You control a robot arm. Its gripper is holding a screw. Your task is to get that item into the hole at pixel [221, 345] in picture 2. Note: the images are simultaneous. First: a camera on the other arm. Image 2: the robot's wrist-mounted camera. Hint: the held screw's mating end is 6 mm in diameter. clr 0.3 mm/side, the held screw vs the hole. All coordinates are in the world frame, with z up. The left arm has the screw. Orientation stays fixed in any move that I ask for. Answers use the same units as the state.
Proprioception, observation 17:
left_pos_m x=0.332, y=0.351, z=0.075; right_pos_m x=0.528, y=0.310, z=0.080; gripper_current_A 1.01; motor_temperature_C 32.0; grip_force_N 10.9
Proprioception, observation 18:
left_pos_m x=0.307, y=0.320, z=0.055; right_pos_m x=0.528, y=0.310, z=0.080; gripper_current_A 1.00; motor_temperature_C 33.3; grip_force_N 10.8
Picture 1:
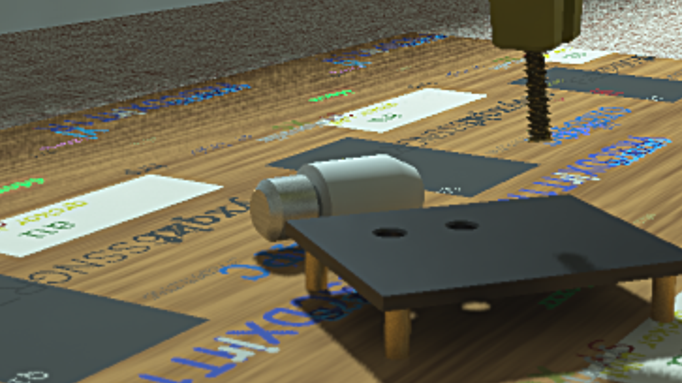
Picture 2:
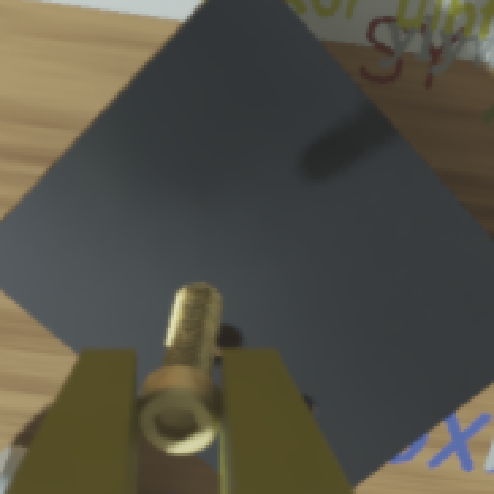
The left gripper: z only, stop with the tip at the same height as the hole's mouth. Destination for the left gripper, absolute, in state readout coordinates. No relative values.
x=0.307, y=0.320, z=0.035
